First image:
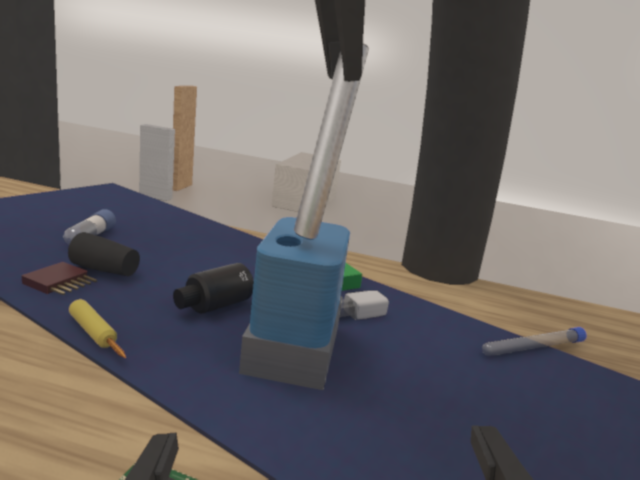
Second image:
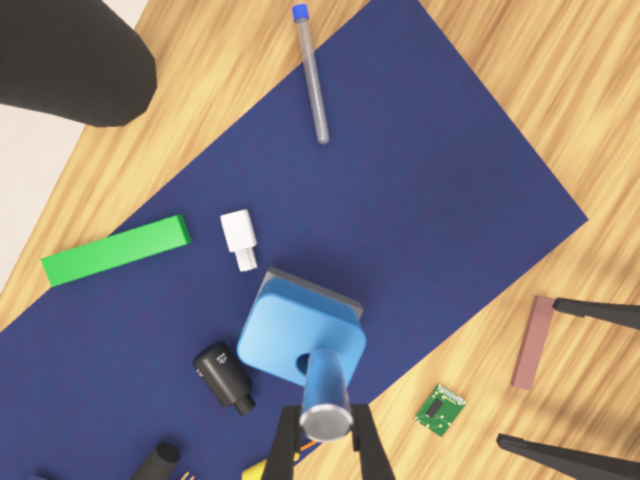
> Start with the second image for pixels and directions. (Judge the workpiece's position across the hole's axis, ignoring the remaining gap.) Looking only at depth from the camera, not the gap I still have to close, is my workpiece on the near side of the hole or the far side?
It's on the near side.
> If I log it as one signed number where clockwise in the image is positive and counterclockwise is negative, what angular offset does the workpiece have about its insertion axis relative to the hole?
-24°
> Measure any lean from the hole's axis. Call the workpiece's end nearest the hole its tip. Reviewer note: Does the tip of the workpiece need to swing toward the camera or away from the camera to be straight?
The tip needs to swing 8° toward the camera.
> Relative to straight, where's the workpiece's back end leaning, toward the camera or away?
It's leaning toward the camera.
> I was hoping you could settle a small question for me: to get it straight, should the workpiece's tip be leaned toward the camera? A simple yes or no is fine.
Yes
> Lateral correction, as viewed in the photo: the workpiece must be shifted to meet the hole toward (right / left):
Left
